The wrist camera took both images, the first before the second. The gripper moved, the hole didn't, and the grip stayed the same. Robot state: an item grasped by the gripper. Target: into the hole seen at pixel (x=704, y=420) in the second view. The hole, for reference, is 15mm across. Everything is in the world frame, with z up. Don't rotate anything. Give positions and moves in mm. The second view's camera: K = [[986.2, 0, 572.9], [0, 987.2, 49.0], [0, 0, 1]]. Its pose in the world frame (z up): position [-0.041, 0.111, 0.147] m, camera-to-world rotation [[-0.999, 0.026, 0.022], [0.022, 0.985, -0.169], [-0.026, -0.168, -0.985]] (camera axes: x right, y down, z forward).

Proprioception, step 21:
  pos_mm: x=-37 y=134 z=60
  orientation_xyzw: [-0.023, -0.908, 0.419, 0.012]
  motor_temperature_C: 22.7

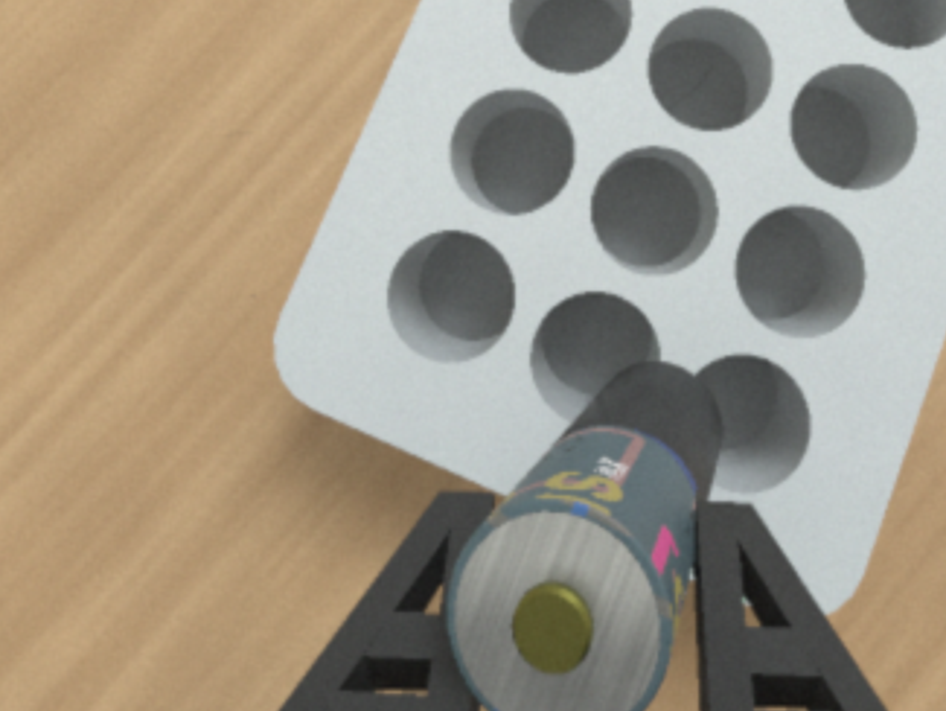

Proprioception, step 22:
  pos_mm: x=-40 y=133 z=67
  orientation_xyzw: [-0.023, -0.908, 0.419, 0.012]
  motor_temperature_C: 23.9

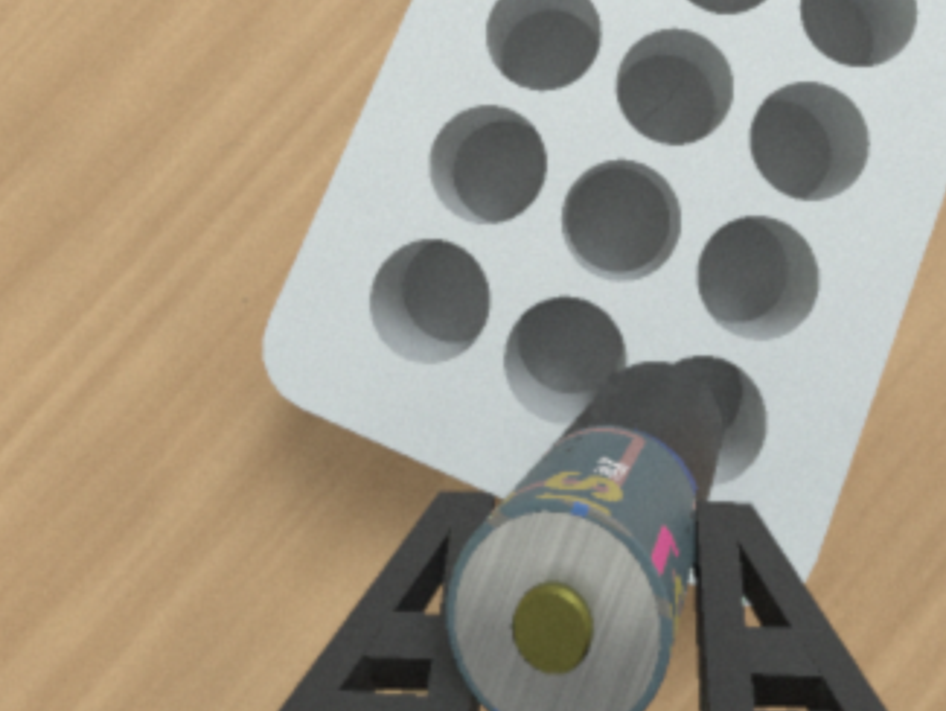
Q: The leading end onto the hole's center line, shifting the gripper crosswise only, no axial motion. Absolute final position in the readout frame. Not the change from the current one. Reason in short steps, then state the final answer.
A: Now at x=-40 y=133 z=67
Move by x=-6 y=1 z=0
x: -40 - 6 = -46
y: 133 + 1 = 134
z: 67 + 0 = 67
So: x=-46 y=134 z=67
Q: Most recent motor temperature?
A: 23.9 C
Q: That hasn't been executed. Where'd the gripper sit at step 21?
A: x=-37 y=134 z=60
